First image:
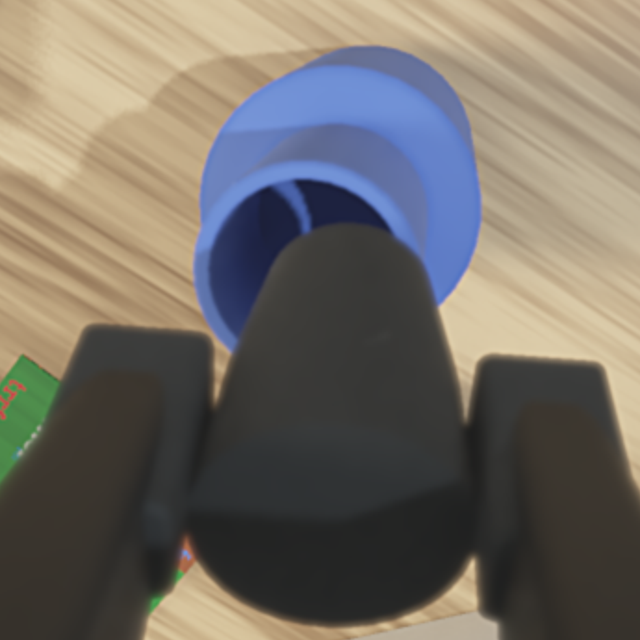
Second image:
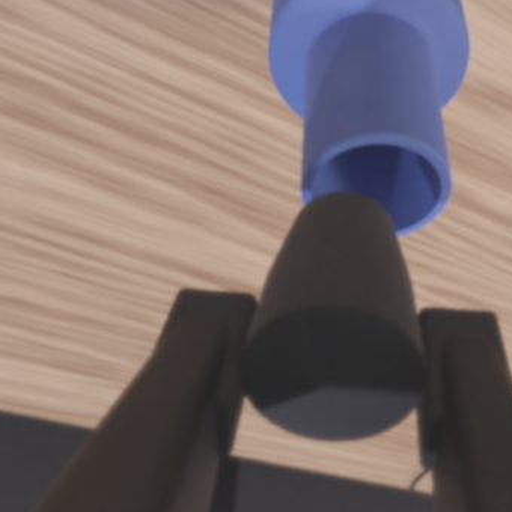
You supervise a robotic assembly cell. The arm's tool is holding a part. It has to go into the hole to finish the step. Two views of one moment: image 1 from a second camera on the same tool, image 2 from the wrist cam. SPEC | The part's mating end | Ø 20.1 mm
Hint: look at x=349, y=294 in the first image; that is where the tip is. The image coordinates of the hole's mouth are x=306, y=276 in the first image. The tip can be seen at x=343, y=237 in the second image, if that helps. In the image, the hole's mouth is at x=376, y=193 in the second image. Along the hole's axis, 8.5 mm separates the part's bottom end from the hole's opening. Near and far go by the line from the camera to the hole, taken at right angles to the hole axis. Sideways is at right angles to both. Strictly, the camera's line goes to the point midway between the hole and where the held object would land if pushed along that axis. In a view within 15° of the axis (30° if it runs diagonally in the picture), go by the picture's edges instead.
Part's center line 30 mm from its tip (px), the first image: x=332, y=525
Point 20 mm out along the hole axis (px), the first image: x=276, y=336
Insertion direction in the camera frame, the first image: [0.07, -0.28, 0.96]
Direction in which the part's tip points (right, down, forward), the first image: [0.02, -0.57, 0.82]
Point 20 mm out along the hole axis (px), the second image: x=382, y=295
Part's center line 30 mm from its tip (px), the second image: x=332, y=374
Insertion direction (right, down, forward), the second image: [-0.02, -0.80, 0.60]
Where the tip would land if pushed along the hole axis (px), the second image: x=342, y=196
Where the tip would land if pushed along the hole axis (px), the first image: x=357, y=271
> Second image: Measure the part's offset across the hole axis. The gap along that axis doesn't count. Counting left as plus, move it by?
-5.4 mm
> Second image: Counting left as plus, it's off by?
5.4 mm
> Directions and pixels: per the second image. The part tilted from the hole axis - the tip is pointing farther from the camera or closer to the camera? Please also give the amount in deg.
Farther, 18°
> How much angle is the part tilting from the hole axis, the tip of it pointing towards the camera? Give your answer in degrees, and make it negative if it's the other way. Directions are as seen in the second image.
-18
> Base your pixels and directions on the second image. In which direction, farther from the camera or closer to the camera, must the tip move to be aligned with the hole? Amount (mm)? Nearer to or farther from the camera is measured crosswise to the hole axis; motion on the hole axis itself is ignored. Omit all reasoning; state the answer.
Closer, 0.6 mm
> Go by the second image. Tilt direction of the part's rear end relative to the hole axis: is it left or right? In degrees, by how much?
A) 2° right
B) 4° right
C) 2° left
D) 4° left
C
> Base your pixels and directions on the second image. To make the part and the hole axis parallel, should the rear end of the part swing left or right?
Right
